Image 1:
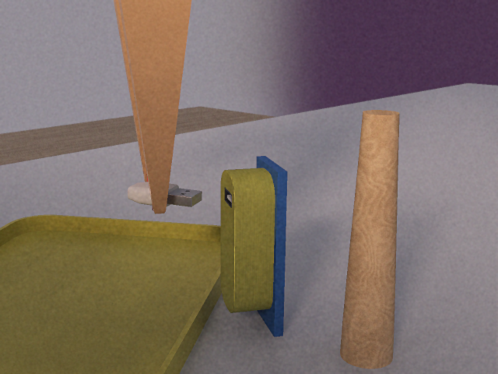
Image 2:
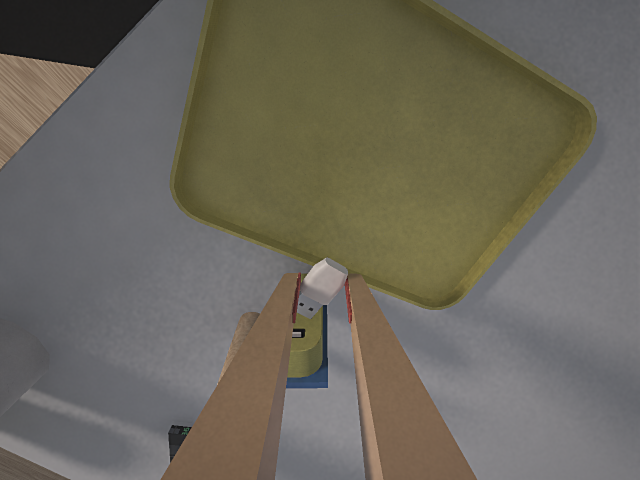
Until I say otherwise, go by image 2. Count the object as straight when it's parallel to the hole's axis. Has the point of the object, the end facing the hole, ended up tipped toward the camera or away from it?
Away from it
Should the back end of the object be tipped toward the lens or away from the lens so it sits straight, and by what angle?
Away from the lens, 7°
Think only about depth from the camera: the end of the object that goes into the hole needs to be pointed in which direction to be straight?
Toward the camera
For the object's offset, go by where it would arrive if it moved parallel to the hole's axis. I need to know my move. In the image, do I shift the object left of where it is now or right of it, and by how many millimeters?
Left of it, 5 mm
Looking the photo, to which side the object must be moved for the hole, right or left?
Left
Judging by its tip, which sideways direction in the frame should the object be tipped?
Right
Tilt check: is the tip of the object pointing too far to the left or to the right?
left
